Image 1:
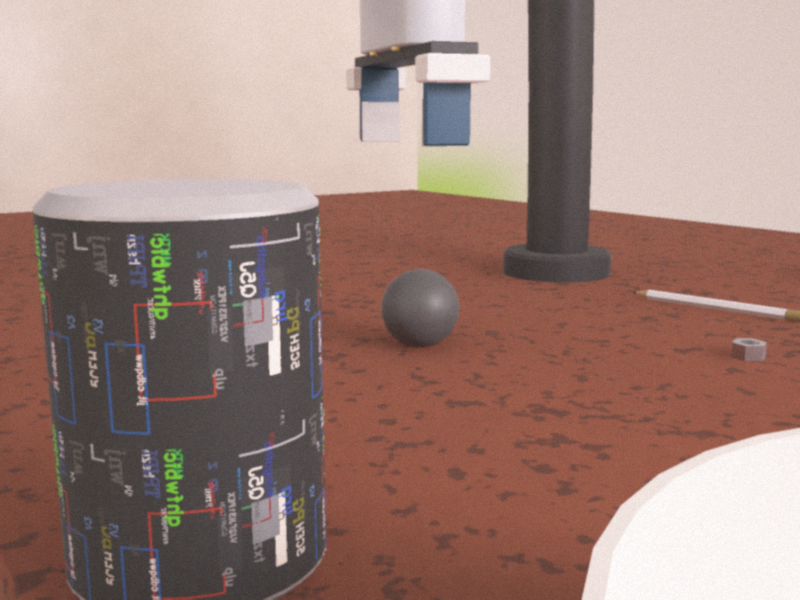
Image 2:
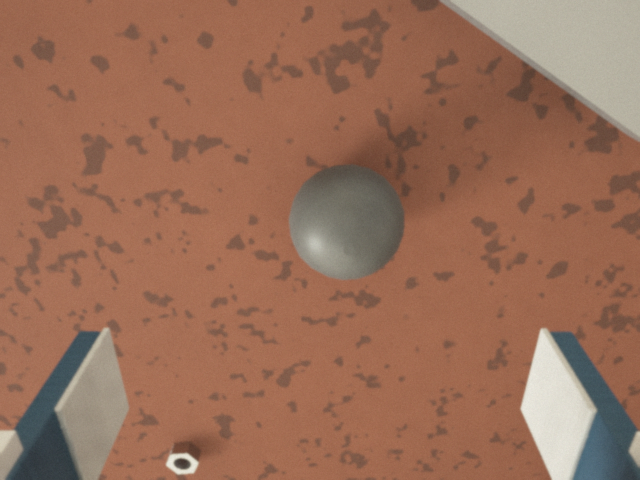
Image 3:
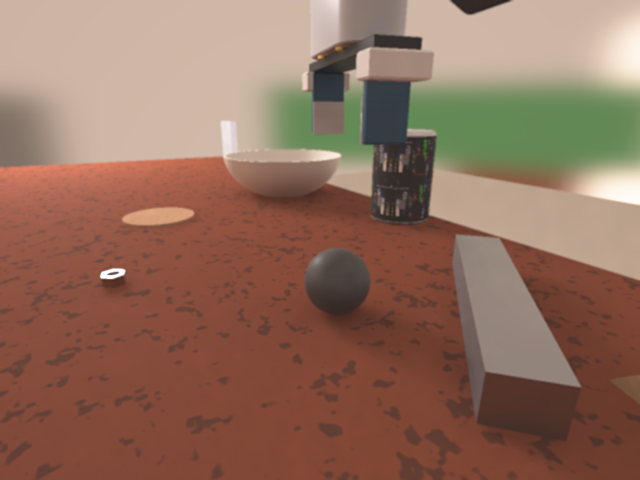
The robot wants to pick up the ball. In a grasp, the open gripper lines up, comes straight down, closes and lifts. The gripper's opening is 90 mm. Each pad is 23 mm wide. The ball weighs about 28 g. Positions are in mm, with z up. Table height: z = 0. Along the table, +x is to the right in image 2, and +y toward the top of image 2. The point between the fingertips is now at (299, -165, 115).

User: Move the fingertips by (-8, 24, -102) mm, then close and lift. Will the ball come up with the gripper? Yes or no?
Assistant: No

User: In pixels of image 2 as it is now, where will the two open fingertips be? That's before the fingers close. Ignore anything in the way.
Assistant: (183, 131) and (423, 130)
